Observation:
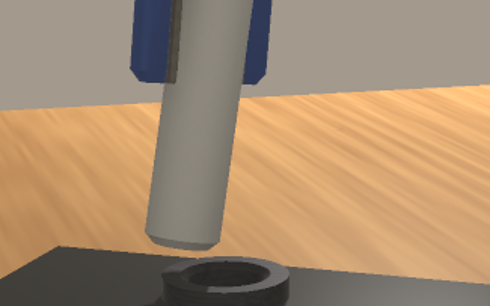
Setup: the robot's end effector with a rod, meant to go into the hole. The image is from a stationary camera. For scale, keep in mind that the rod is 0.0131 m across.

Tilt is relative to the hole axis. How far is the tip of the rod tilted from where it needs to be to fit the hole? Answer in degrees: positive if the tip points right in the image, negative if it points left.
-9°
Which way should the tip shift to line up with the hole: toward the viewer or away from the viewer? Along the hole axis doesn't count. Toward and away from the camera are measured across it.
toward
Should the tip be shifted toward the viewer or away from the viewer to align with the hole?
toward
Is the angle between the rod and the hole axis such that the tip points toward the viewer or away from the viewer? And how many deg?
8° toward
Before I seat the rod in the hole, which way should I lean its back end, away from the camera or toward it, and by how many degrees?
Toward the camera, by 8 degrees.
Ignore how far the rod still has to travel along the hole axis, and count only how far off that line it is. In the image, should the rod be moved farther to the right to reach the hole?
Yes
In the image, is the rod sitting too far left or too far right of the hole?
Left
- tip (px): (181, 245)
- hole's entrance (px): (225, 273)
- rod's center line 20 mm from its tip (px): (196, 131)
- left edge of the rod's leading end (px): (152, 241)
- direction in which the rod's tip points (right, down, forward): [-0.14, 0.98, 0.12]
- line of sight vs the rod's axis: 82°
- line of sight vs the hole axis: 73°
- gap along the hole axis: 4.5 mm
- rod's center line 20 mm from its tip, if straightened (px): (178, 132)
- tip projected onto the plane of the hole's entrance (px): (181, 270)
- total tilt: 12°
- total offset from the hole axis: 8.0 mm
